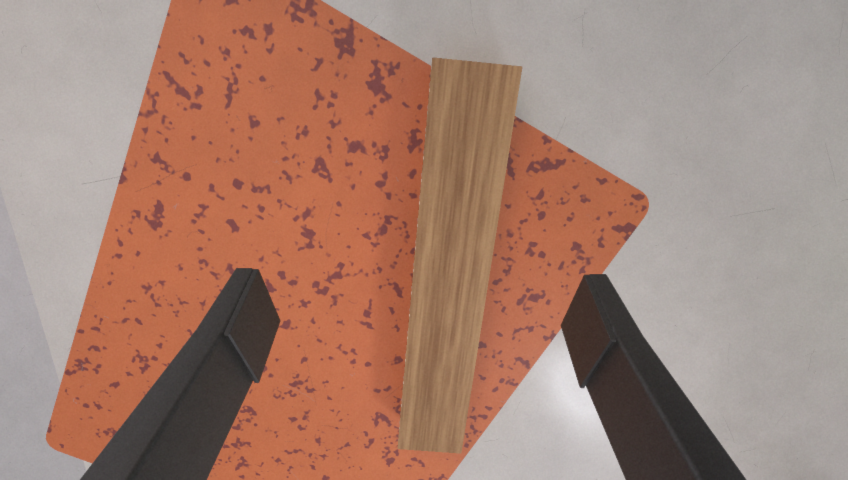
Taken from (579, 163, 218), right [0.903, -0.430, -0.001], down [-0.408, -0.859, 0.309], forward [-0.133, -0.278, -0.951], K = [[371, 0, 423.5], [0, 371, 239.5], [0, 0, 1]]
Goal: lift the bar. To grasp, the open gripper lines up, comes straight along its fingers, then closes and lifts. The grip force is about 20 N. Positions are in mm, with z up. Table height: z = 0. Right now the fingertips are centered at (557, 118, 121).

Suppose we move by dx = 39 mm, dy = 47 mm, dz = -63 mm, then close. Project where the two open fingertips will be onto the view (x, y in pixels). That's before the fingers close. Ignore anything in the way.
(349, 91) and (565, 95)

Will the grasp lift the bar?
No.

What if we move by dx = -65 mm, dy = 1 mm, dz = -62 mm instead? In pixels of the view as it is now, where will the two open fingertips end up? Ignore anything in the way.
(203, 288) and (388, 291)

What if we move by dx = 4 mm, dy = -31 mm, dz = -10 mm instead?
(342, 352) and (599, 356)

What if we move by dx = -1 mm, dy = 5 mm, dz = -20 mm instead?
(283, 259) and (541, 263)
